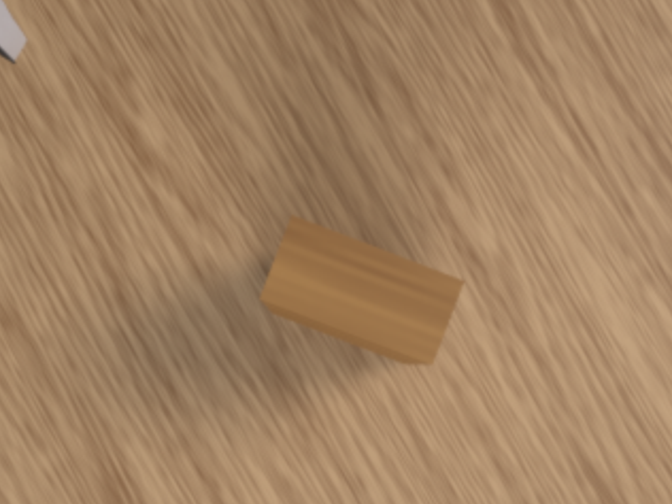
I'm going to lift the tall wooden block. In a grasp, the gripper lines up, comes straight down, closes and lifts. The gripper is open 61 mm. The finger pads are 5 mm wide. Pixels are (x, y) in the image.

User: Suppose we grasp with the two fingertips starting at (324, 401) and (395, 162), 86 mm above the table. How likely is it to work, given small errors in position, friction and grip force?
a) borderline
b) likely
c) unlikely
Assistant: b
